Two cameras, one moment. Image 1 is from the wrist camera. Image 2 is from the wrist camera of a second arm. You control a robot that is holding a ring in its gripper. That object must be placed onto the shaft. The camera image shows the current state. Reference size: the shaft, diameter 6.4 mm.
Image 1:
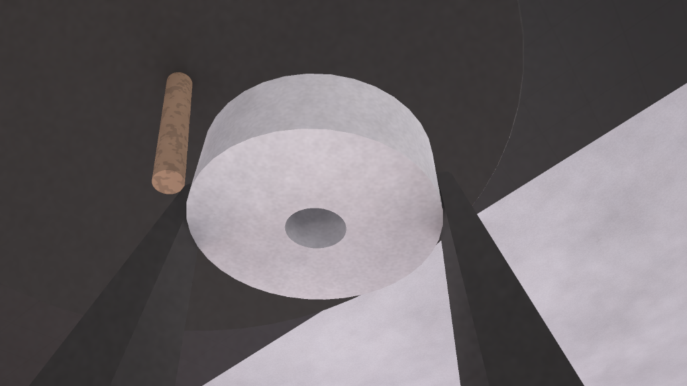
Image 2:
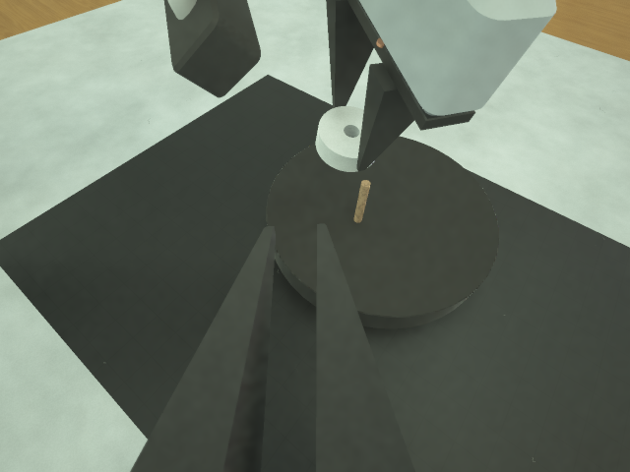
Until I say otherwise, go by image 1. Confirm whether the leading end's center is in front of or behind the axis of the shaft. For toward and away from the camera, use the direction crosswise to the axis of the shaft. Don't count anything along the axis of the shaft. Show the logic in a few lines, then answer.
Image 1: leading end at [318, 171], shaft at [168, 182]
Image 2: leading end at [346, 146], shaft at [365, 183]
Let g be the gap along the axis, d the offset away from image 1's camera, and s the offset to the right in image 1
s ≈ 29.6 mm
In image 1 it looks -5.3 mm out along the axis: 0.64 g + 0.75 d - 0.16 s = -5.3
In image 2 it looks -18.6 mm across the axis (right is positive): 0.92 d - 0.4 s = -18.6
Solving: g = 7.7 mm, d = -7.3 mm
=> In front

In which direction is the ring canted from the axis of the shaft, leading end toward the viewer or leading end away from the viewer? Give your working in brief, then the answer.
Leading end at [318, 171]
10 mm back along its center line: [316, 208]
If it were straight, that would be at [326, 205]
The difference has a component of 3.1 px away from the viewer
At about 4.06 px/mm, that's 3.1 / 4.06 = 0.8 mm
Its tail end leans asin(0.8 / 10) = 5° that way, so its leading end points toward the viewer
=> Toward
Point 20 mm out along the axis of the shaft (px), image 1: [160, 254]
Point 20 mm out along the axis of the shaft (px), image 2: [370, 161]
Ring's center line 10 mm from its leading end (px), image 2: [350, 136]
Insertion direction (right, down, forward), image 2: [-0.02, 0.56, 0.83]
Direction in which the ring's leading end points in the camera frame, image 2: [-0.13, 0.41, 0.90]
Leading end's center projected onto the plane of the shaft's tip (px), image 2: [345, 154]
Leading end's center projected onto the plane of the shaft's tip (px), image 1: [313, 148]
